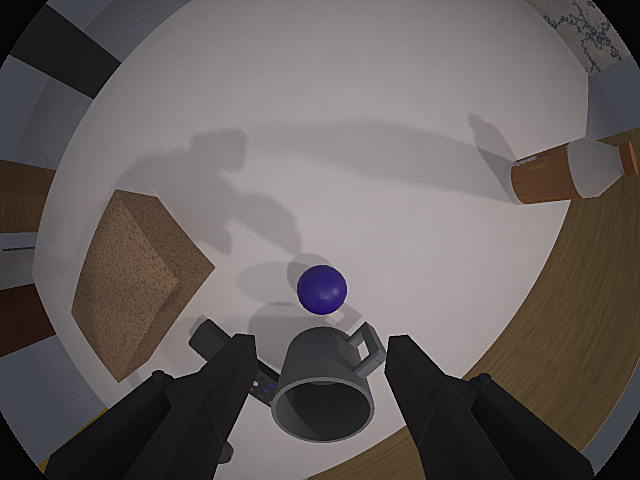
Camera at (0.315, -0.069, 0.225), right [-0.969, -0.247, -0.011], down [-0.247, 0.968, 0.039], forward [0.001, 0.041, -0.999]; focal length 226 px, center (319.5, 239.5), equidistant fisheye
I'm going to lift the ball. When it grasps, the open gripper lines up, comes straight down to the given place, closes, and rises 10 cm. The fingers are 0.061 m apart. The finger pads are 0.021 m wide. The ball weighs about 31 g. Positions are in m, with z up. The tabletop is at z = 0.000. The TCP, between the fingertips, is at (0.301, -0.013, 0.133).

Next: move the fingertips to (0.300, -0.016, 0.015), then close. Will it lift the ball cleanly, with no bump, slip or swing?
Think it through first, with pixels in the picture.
Open fingertips: (291, 289) and (354, 289)
Their height above the table: 0.015 m
Way in: clear.
The fingers overlap it by 0.031 m from their tips.
Width at the pads: 0.045 m
Once gripped, the pads press on it head-on.
Weight: about 31 g
Center of mass: (321, 289), 0.002 m horizontally from the middle of where it's gripped
The pads can hold that.
Answer: Yes
